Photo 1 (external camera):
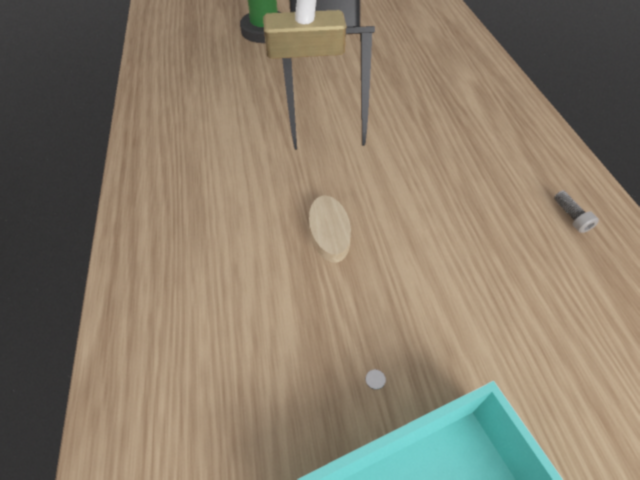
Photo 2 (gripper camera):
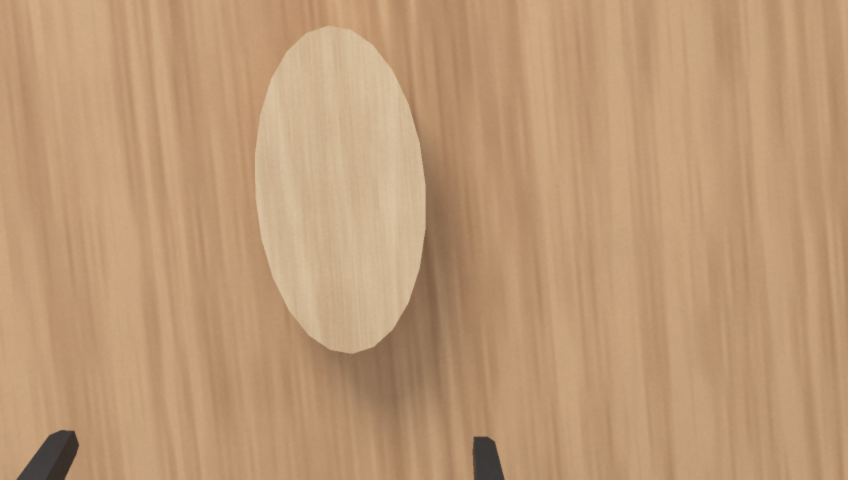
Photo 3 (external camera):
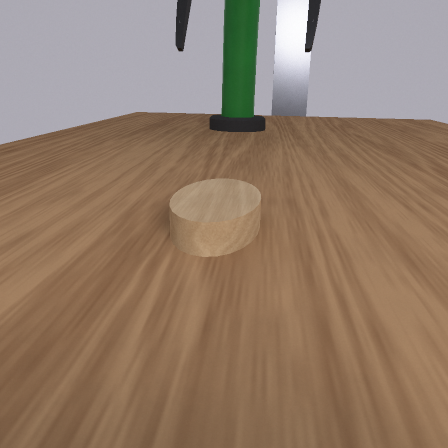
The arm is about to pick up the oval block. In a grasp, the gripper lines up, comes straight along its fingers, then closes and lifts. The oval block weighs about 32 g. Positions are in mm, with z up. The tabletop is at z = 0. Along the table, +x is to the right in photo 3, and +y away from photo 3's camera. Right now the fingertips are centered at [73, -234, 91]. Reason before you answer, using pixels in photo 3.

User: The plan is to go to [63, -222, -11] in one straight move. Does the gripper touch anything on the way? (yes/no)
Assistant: Path of the gripper's tip: [241, 50] to [221, 213]
Height above the table: 91 mm to -11 mm
After 92 mm, a finger hits the table at [172, 195].
Answer: yes
